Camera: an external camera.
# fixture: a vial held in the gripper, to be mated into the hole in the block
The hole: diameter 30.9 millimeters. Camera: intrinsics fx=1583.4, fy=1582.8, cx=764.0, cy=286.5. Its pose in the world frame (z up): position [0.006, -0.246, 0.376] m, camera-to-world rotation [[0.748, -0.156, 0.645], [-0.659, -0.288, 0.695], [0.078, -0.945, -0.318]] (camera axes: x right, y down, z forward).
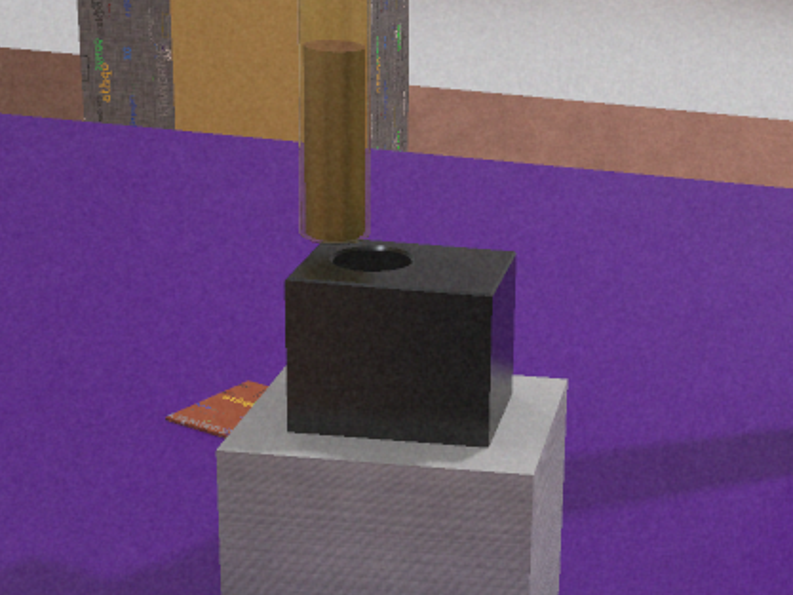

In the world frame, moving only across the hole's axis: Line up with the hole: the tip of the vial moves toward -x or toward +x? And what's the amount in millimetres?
+x, 8.1 mm
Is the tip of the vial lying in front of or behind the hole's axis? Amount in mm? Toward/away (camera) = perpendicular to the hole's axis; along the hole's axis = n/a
Unclear from this view: somewhere between 9.0 mm behind and 20.0 mm behind. A closer look or another angle would help.
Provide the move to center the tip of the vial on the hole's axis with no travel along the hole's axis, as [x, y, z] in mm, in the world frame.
[8.1, -16.1, 0.0]
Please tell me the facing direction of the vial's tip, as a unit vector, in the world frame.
[0.00, 0.01, -1.00]
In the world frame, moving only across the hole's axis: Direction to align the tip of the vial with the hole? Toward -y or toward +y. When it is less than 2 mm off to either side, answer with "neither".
-y
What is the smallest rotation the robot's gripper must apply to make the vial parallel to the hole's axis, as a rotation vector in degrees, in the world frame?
[-1, 0, 0]
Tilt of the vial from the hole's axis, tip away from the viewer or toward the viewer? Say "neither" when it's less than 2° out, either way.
neither
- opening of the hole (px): [372, 258]
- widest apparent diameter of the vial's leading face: 63 px
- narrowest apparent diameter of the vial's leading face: 19 px
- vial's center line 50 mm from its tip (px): [334, 114]
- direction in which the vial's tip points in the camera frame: [-0.09, 0.94, 0.33]
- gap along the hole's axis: 6.5 mm
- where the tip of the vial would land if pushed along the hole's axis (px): [335, 250]
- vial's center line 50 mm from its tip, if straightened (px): [333, 114]
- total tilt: 1°
